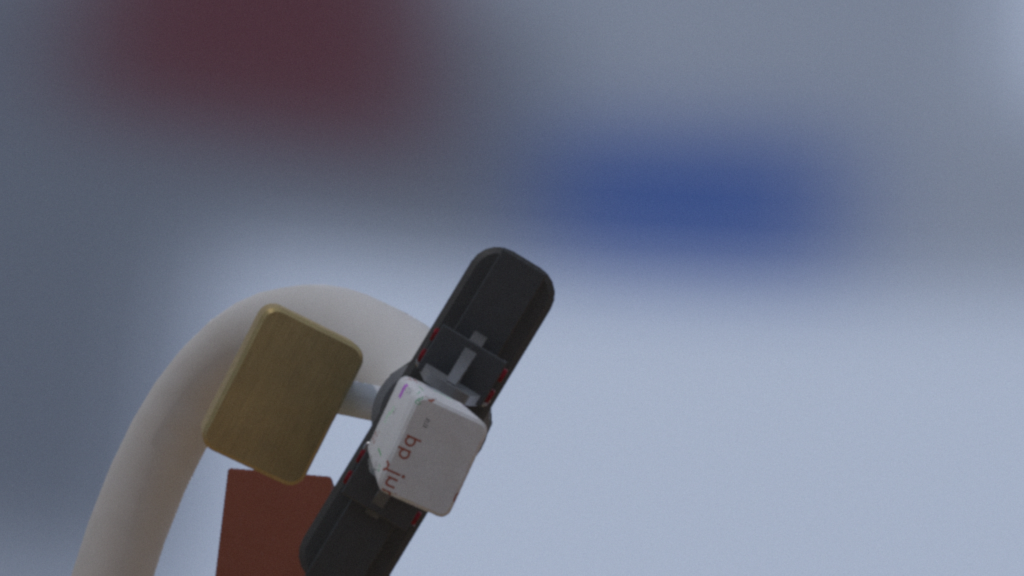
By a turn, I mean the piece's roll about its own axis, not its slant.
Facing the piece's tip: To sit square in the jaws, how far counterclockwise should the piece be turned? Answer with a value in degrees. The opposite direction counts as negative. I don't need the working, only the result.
-6

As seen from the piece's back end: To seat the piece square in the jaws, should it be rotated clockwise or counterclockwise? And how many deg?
6° counterclockwise
